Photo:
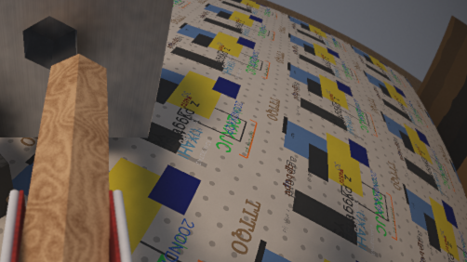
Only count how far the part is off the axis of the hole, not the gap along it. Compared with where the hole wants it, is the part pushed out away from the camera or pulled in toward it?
Pushed out
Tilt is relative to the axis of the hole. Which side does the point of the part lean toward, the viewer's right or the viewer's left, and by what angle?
The viewer's right, 4°
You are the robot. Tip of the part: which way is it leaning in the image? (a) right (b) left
a
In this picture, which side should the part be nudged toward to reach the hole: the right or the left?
It should be nudged toward the left.
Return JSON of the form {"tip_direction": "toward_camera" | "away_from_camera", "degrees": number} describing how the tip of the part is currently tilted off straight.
{"tip_direction": "toward_camera", "degrees": 6}
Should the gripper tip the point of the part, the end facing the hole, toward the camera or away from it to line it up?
Away from it
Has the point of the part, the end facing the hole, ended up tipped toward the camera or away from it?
Toward the camera
